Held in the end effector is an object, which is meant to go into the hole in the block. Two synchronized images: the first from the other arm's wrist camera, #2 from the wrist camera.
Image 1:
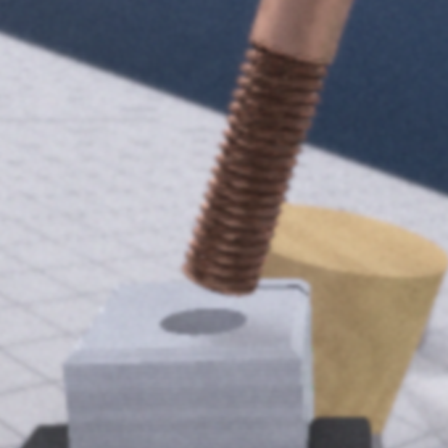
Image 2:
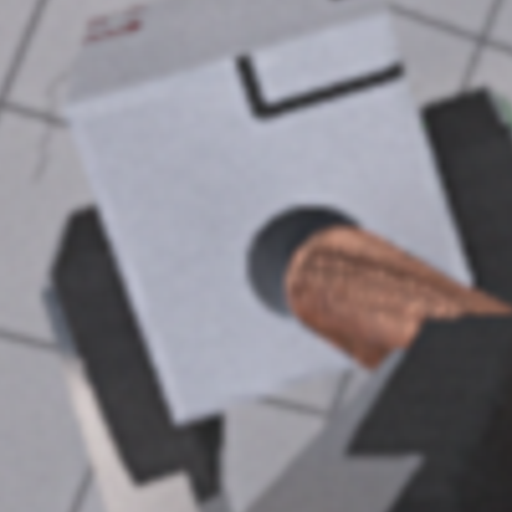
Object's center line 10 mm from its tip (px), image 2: (400,317)
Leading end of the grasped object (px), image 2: (340,280)
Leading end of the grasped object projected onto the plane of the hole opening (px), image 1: (220,322)
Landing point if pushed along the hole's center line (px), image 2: (337,261)

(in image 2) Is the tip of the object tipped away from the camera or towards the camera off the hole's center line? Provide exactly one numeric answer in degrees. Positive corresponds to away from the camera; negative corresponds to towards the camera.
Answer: 0
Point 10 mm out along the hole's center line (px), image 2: (314,310)
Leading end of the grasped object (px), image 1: (218,280)
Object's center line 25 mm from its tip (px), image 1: (295,37)
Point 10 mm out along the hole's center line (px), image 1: (197,223)
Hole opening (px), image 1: (203,321)
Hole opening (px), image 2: (310,263)

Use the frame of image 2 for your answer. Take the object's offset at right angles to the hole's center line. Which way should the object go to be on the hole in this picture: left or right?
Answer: left

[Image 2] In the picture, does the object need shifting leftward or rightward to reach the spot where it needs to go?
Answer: It needs shifting leftward.
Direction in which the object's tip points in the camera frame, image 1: [-0.32, 0.90, 0.30]

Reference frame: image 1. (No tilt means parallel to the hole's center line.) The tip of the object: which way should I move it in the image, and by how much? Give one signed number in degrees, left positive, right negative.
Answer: -19°

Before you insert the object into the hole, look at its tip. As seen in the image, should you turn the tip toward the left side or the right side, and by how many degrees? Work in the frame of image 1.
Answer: The right side, 19 degrees
